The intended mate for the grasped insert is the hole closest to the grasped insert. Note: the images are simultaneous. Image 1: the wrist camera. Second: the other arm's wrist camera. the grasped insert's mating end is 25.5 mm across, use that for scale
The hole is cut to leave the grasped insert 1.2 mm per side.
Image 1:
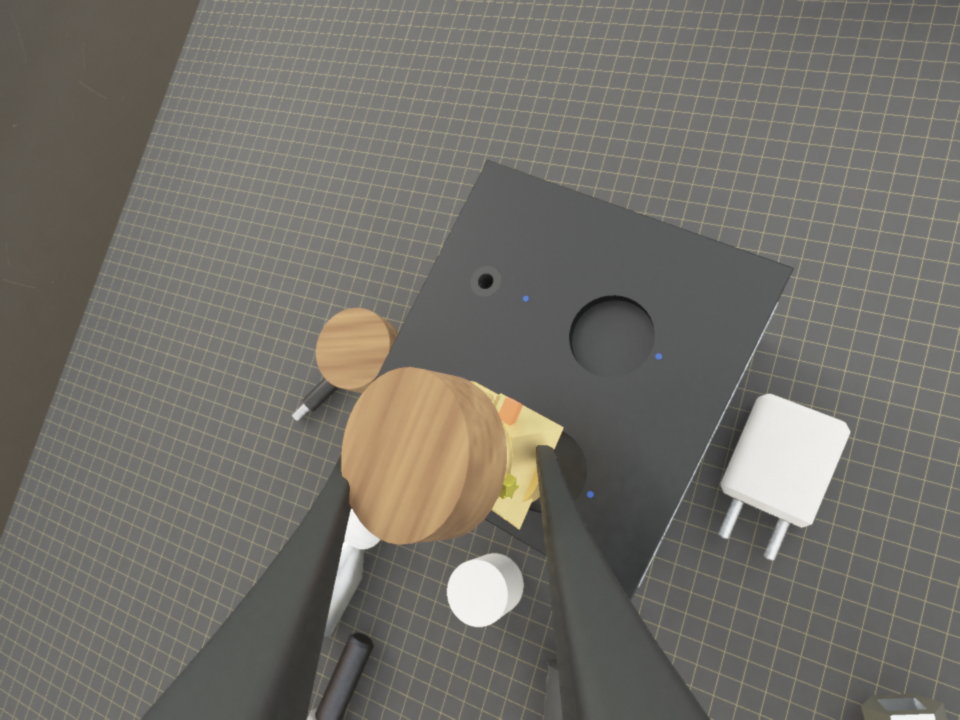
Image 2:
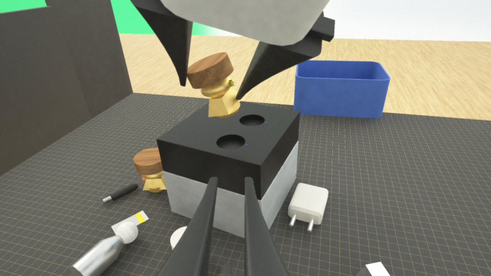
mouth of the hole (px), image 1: (544, 469)
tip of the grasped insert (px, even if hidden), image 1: (522, 460)
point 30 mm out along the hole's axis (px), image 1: (522, 467)
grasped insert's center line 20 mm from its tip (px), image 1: (480, 457)
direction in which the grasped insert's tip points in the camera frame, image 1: [0.60, 0.15, 0.78]
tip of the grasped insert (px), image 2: (228, 112)
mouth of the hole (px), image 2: (230, 141)
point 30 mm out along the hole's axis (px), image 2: (228, 113)
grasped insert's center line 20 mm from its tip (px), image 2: (220, 93)
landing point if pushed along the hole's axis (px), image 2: (230, 140)
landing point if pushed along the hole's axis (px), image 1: (544, 463)
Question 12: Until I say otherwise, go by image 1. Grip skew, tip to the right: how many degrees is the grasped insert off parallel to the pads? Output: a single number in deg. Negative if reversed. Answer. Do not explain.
36.9
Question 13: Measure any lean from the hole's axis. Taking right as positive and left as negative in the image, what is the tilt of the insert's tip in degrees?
19.2°
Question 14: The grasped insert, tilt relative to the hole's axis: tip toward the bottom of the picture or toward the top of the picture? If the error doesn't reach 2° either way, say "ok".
ok
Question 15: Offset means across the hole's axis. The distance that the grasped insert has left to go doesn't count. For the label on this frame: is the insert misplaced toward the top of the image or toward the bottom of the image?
Top
